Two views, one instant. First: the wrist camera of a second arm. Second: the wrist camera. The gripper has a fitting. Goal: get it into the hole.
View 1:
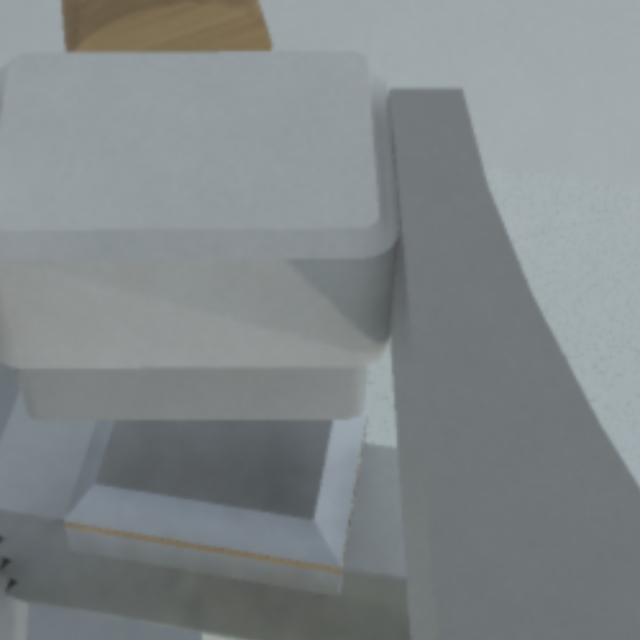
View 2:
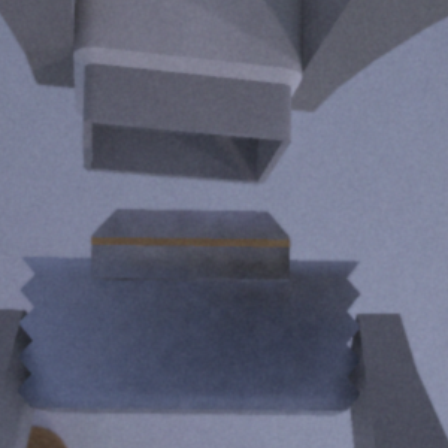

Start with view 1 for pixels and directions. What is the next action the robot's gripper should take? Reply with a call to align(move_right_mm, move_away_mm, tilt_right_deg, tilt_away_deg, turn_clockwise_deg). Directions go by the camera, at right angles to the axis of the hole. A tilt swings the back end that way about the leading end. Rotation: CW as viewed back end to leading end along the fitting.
align(-1.1, 4.4, 0, 0, 11)

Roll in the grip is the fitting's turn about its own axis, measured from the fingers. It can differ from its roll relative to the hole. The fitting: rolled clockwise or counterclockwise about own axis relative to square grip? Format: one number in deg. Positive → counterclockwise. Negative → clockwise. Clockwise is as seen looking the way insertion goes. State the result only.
0
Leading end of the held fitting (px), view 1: x=218, y=441
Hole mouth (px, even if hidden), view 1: x=198, y=328
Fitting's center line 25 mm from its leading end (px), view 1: x=226, y=571
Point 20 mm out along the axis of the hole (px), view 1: x=207, y=451
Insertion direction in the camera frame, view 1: [-0.01, -0.68, -0.73]
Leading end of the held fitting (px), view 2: x=195, y=224
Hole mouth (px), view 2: x=182, y=155
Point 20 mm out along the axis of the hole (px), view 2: x=180, y=286
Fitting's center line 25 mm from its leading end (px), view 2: x=192, y=397
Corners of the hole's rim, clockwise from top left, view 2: x=91, y=122, x=283, y=140, x=257, y=181, x=91, y=168
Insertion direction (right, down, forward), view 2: [0.01, -1.00, 0.09]
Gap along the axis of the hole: 11.8 mm
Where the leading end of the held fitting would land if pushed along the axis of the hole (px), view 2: x=196, y=145
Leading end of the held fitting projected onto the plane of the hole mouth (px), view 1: x=213, y=366
